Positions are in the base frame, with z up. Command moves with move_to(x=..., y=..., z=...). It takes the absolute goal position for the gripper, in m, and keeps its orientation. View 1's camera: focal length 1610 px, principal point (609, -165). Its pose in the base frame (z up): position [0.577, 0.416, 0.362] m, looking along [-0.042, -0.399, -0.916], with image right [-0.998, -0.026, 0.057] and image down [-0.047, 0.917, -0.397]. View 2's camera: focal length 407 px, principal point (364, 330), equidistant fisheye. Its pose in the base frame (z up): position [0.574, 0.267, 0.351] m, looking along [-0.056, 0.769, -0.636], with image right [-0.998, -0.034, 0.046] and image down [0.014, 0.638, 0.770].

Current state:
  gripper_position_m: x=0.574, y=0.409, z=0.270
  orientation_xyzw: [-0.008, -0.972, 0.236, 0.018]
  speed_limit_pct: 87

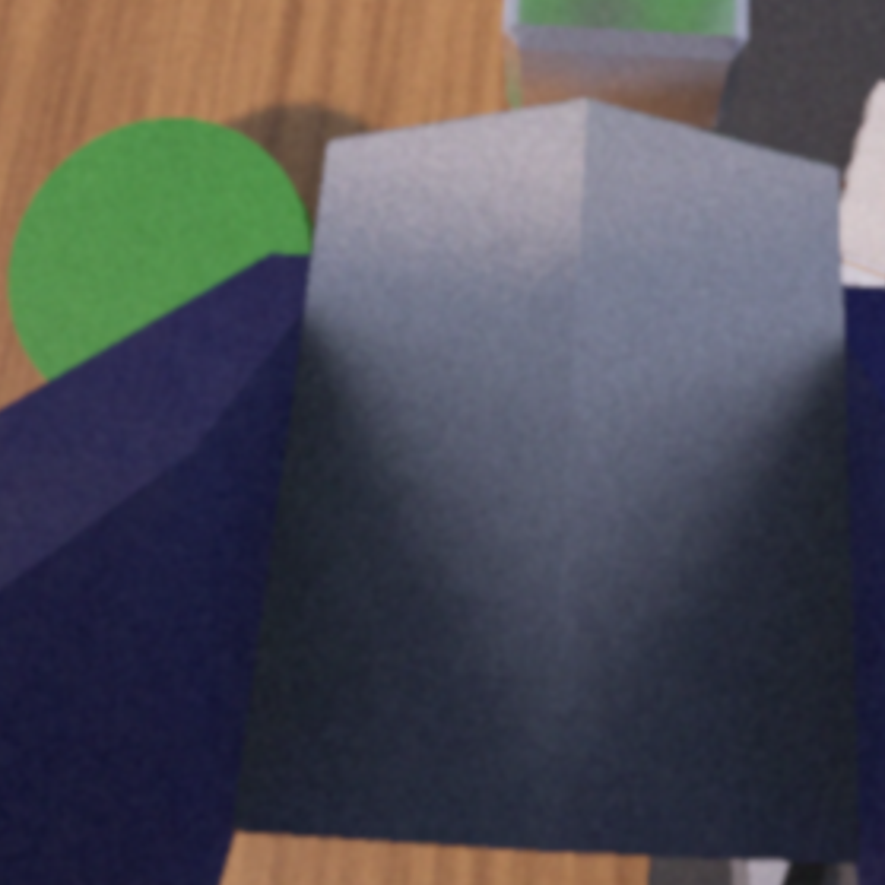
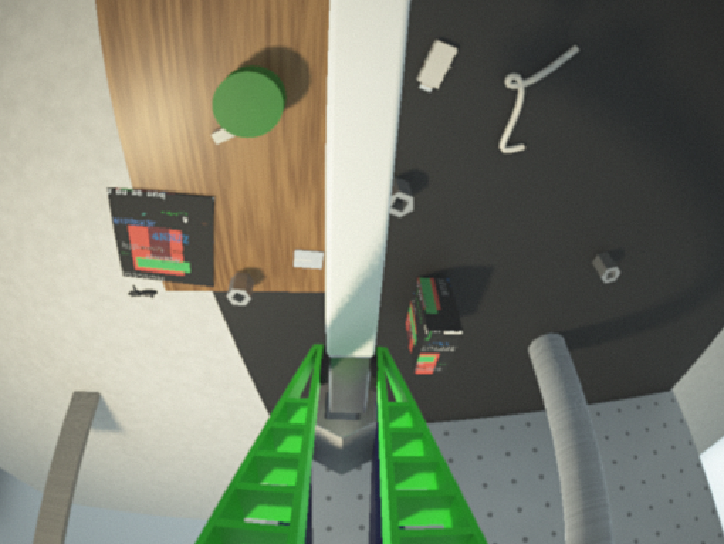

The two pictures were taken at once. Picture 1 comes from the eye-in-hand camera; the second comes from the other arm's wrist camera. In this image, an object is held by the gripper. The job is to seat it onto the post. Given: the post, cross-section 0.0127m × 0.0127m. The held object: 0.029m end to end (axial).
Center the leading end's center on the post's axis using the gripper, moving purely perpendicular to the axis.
move_to(x=0.572, y=0.409, z=0.271)
